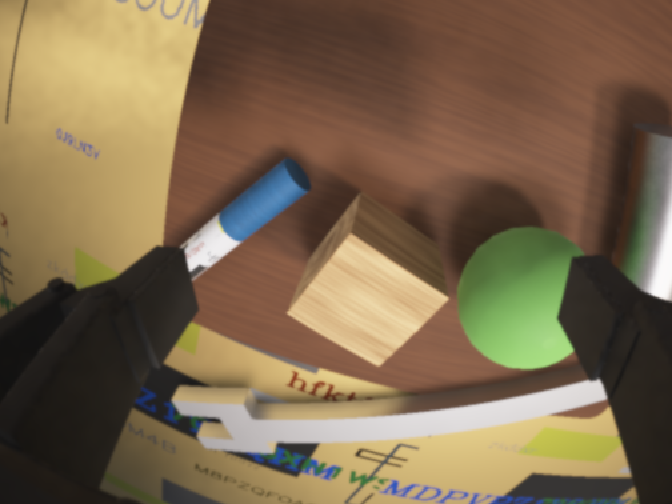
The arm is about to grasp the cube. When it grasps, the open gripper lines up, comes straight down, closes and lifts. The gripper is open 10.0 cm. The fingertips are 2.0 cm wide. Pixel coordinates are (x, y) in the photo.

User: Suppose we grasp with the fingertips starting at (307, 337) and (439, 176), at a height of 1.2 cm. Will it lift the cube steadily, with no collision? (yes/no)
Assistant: yes
